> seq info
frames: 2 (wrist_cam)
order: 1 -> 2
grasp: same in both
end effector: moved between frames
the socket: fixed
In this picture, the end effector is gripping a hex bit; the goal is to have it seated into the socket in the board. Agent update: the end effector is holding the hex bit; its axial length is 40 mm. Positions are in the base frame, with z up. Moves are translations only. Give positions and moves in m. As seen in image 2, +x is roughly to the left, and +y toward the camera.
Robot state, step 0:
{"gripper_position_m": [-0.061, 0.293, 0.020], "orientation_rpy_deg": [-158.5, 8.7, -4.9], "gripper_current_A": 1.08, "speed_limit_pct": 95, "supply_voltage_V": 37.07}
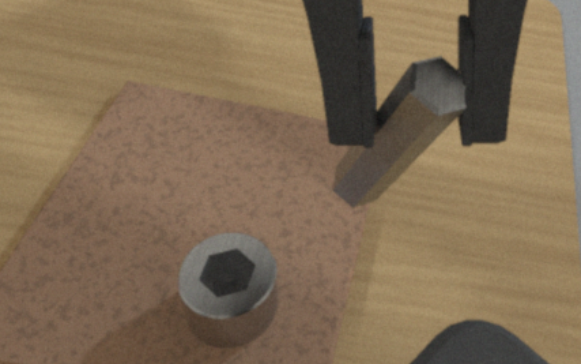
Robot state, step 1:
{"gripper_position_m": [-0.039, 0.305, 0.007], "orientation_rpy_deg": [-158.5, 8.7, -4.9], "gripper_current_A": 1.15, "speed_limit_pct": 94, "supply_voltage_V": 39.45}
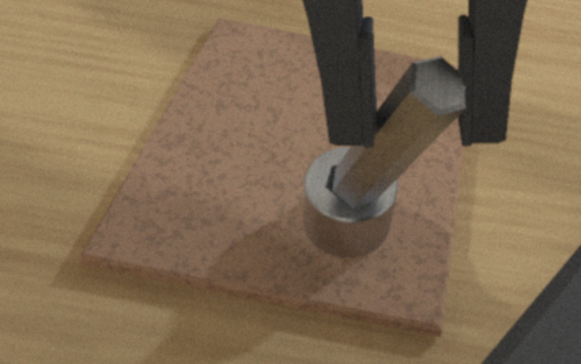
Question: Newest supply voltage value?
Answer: 39.45 V
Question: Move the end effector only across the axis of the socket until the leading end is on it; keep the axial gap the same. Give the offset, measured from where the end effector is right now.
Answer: [0.001, -0.002, 0.000]
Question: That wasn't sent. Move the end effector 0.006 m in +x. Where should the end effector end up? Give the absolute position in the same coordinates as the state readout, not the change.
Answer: [-0.033, 0.305, 0.007]
